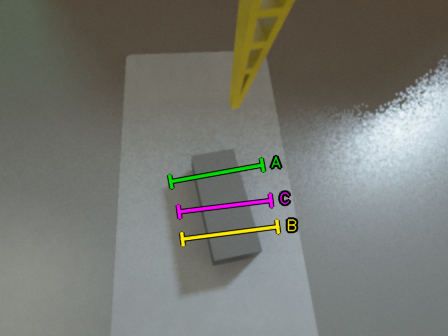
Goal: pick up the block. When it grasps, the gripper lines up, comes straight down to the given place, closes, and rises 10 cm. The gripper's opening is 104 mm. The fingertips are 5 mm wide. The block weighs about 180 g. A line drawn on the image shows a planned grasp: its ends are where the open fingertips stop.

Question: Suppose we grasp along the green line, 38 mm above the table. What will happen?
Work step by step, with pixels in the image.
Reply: Open fingertips: (170, 181) and (262, 165)
Way in: clear.
Between the pads: nothing. They close 4 mm short of it.
Answer: The fingers miss it, and close on air.
